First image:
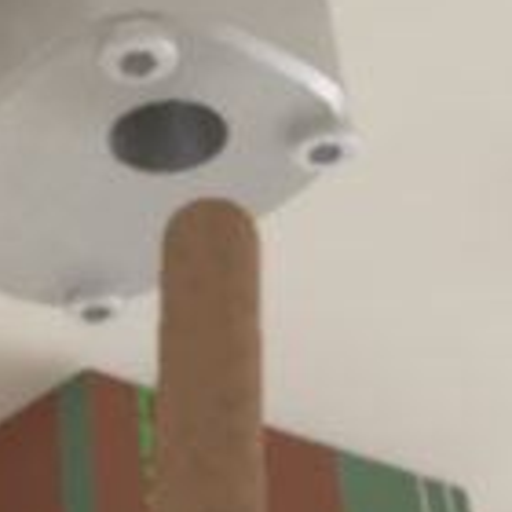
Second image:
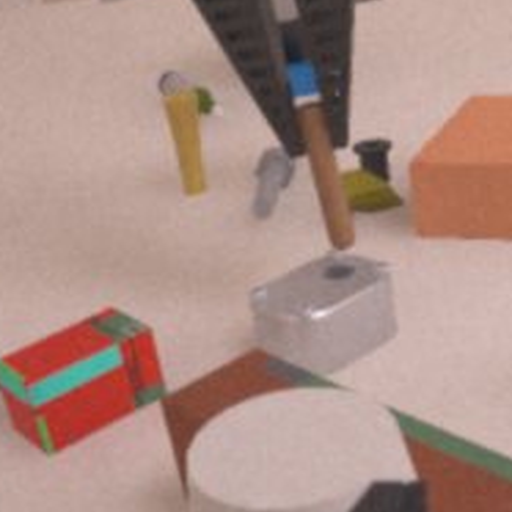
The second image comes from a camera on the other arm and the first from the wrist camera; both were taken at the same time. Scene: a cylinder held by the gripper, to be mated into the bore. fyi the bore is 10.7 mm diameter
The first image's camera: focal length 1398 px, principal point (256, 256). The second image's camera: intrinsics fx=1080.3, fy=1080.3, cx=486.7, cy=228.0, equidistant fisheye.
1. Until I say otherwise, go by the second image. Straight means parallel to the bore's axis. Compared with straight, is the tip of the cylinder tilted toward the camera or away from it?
The tip is tilted 2° toward the camera.
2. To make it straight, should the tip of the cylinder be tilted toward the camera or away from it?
The tip should be tilted 2° away from the camera.
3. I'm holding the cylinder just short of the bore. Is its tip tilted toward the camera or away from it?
Toward the camera.
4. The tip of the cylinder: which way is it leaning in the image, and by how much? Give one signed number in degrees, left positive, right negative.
-6°
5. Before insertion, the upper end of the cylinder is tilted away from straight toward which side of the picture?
Left
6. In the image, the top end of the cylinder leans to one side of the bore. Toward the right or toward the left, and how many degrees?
Toward the left, 6°
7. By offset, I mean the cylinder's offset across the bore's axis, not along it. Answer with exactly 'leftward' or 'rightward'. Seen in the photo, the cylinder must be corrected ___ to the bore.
leftward
